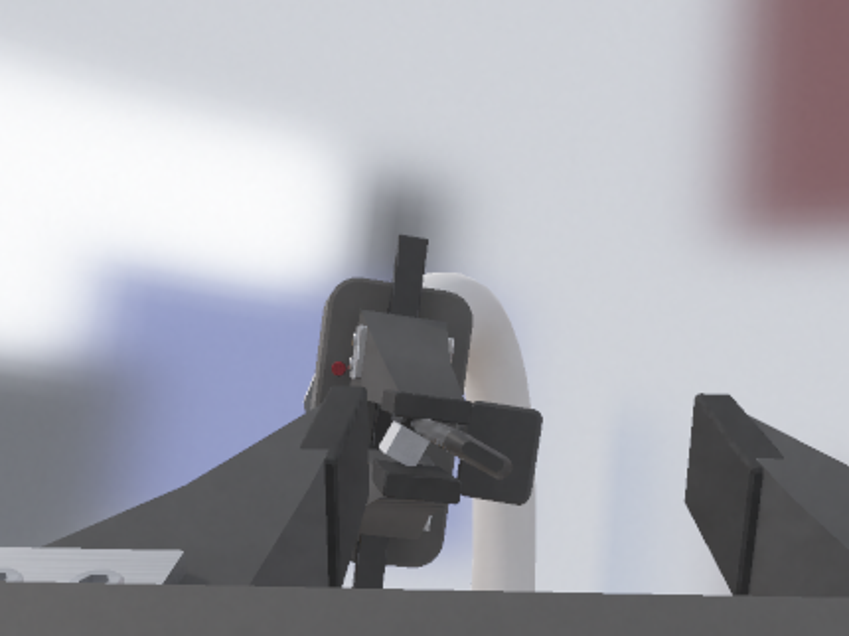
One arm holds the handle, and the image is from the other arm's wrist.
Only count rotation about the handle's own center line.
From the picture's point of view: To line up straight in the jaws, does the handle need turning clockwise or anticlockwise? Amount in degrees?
Anticlockwise, 23°
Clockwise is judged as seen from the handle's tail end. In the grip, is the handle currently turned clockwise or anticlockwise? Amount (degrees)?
Anticlockwise, 23°
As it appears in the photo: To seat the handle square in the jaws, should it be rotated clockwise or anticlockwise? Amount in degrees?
Anticlockwise, 23°
